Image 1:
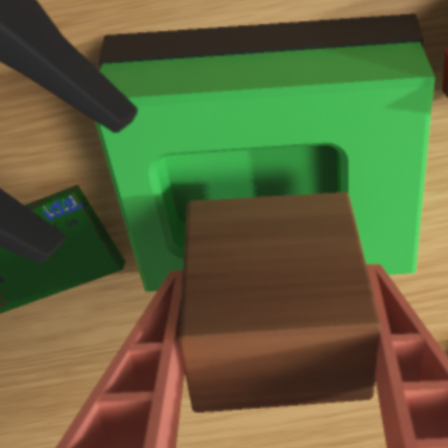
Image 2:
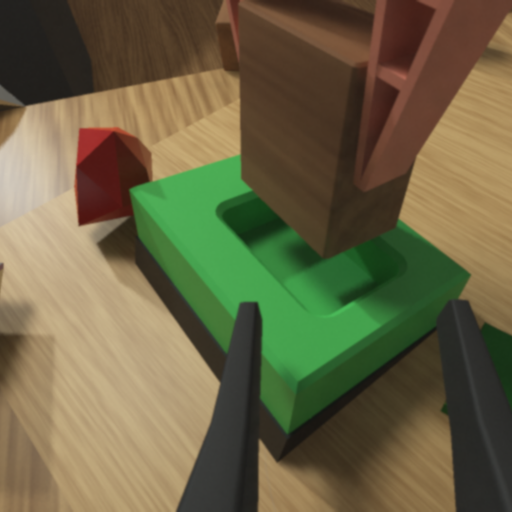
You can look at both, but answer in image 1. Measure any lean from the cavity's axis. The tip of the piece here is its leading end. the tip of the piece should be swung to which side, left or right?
right

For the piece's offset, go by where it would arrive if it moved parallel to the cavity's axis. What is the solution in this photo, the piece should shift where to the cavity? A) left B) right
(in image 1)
A

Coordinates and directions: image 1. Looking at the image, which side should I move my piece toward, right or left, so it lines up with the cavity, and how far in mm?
Left, 4.8 mm

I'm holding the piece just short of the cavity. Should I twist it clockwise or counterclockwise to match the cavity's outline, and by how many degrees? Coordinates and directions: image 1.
Counterclockwise, 2.7 degrees.

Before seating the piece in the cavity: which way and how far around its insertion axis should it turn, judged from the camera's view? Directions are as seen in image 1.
counterclockwise 2.7°

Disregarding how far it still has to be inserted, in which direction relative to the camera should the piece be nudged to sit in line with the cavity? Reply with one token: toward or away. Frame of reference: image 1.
toward

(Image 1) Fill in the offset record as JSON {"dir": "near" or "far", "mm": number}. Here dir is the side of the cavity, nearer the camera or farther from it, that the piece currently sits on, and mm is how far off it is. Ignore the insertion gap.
{"dir": "far", "mm": 4.5}
